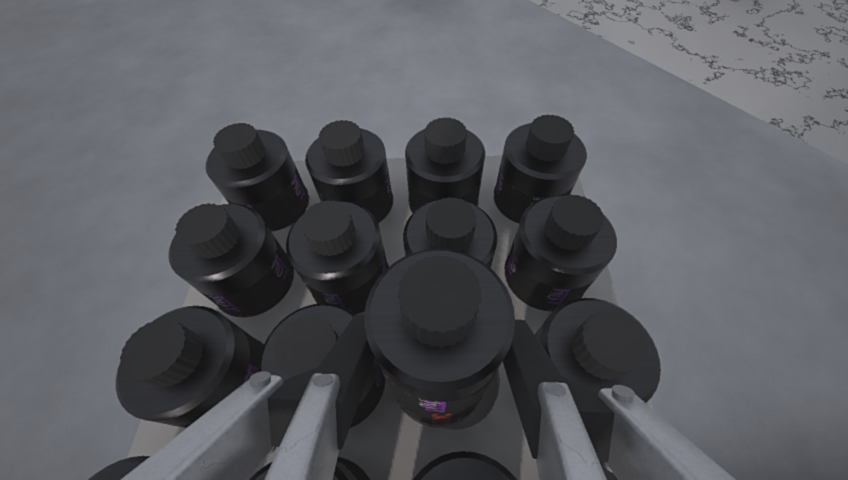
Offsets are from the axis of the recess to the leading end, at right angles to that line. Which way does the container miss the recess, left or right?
left
